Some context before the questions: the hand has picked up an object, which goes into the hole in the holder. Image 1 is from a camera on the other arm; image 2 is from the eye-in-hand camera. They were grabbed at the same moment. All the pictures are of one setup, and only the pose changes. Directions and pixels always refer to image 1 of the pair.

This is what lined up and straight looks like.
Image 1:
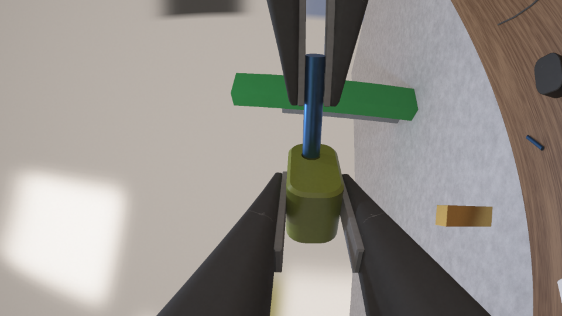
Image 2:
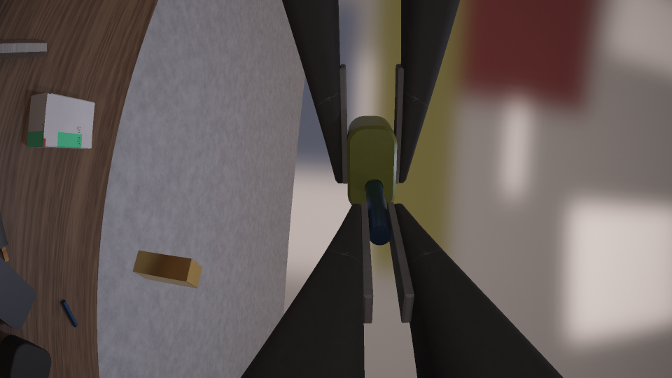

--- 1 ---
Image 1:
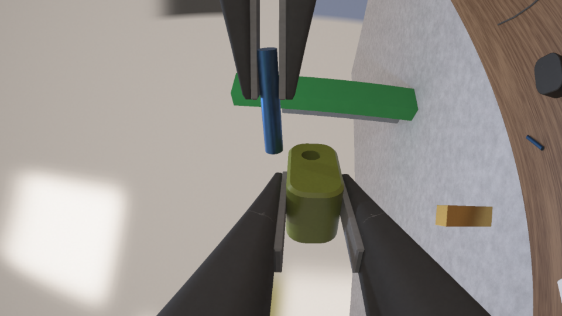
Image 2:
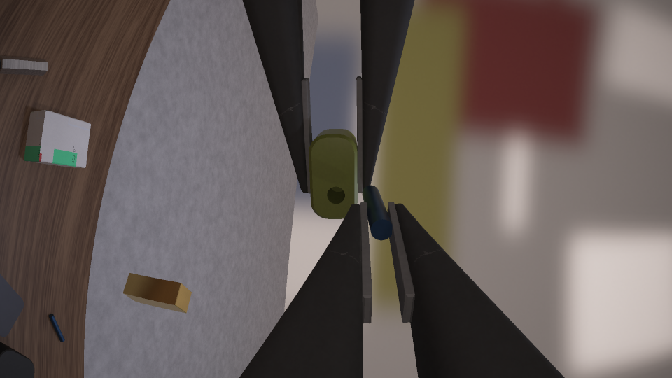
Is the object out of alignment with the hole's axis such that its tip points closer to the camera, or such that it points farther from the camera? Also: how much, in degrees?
0.1 degrees closer
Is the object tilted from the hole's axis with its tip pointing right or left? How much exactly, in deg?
2.9 degrees right
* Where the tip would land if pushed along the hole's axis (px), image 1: x=274, y=156
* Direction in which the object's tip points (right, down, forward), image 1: [0.05, 0.86, 0.50]

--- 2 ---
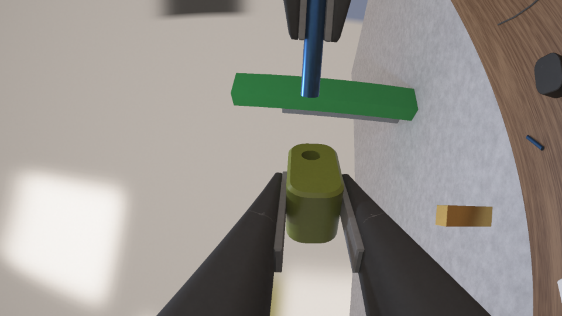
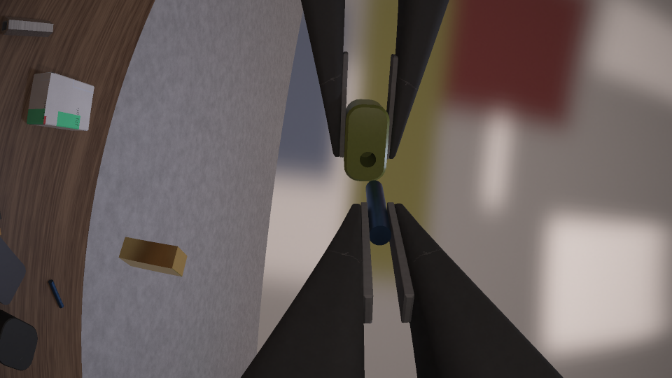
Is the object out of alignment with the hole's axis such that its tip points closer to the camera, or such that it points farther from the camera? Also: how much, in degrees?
1.4 degrees closer
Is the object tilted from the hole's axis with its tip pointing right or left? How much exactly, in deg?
2.2 degrees left
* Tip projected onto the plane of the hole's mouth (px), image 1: x=307, y=148
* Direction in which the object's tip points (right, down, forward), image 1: [-0.04, 0.87, 0.49]

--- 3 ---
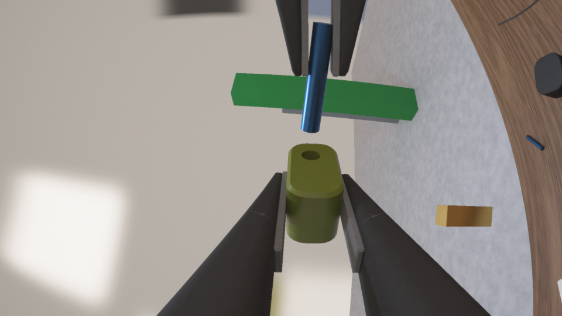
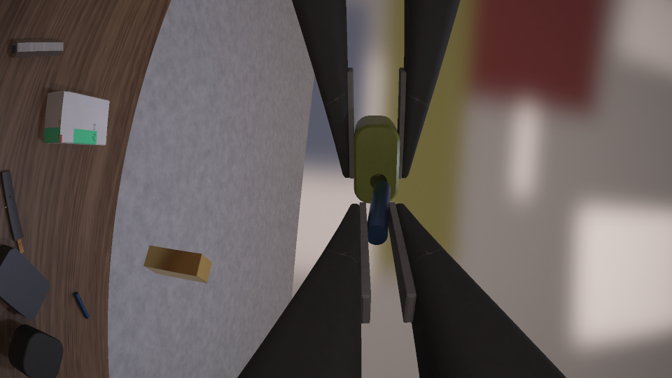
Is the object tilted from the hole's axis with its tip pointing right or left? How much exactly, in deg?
4.9 degrees left
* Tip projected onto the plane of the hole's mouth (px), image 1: x=308, y=157
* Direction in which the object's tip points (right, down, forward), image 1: [-0.08, 0.86, 0.51]

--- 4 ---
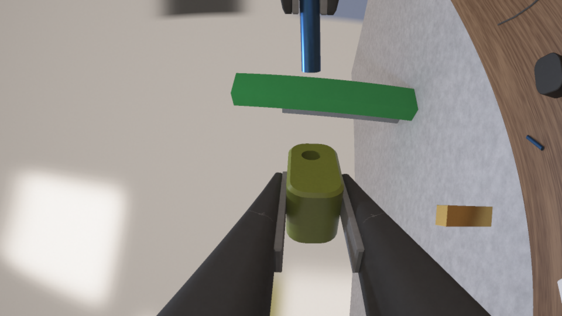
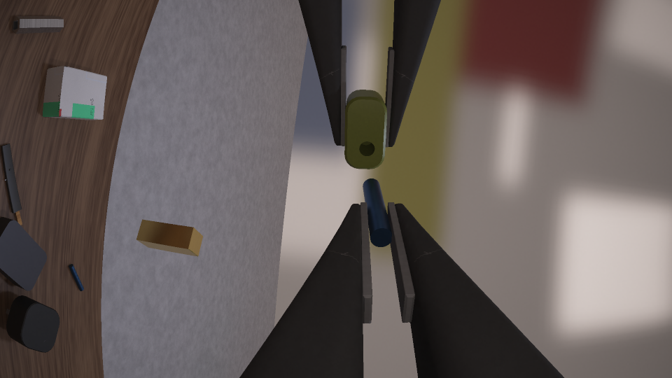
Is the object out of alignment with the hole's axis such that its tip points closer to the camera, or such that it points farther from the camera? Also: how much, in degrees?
0.6 degrees farther
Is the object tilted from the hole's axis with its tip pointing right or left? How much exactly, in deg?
2.5 degrees right
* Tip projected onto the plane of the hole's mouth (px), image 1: x=308, y=148
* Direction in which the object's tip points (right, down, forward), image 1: [0.05, 0.86, 0.51]

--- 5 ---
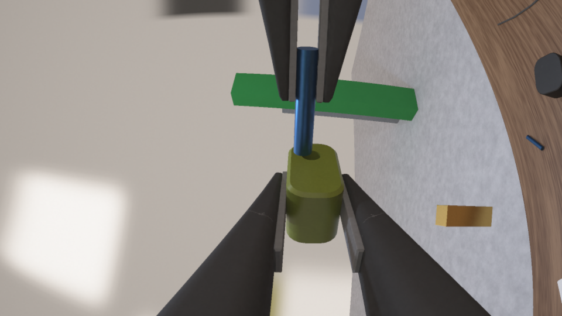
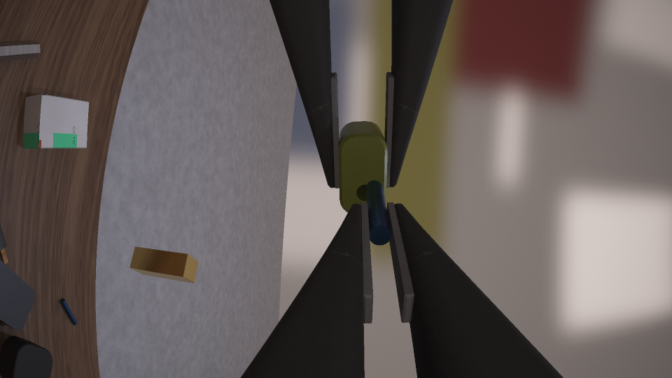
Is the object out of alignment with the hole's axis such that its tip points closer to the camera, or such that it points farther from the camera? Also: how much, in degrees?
1.7 degrees farther
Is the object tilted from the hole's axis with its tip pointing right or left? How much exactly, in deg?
1.1 degrees left
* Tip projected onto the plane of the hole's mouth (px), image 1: x=302, y=159
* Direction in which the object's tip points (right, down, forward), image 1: [-0.01, 0.85, 0.53]
